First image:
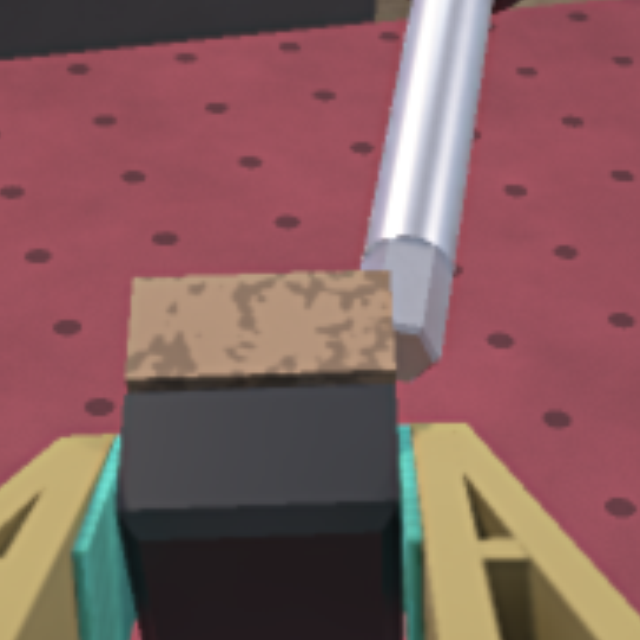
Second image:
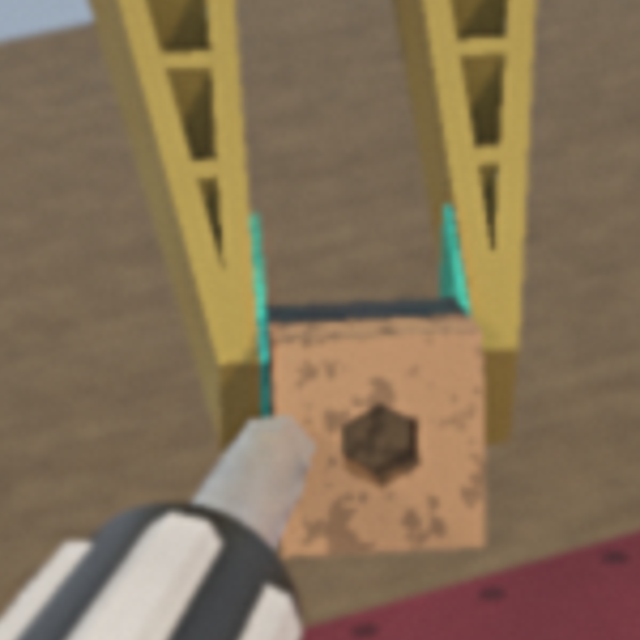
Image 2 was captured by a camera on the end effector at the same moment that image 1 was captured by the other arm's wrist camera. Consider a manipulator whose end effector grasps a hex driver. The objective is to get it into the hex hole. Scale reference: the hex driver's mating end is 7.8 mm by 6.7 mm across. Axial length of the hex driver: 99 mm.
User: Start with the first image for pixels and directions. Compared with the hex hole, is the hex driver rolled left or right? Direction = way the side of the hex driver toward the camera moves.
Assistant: left

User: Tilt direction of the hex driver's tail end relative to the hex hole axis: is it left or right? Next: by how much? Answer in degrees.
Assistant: right, 9.2 deg

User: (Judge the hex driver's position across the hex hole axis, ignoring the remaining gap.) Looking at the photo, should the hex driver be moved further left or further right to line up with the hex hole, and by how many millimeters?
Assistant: Further left, 10 mm

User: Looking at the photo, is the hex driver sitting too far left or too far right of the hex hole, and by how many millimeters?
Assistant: Too far right, 10 mm

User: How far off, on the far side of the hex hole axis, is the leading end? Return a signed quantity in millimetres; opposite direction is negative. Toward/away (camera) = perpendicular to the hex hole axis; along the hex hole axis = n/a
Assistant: 0
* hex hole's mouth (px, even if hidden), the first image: (270, 367)
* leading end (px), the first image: (392, 355)
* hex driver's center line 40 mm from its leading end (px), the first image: (444, 47)
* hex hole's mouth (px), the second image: (380, 446)
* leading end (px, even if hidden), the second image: (276, 451)
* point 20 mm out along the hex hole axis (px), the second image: (399, 494)
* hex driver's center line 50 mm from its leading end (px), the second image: (192, 596)
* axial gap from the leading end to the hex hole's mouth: 1 mm
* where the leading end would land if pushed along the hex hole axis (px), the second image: (276, 449)
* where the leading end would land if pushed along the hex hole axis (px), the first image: (392, 361)
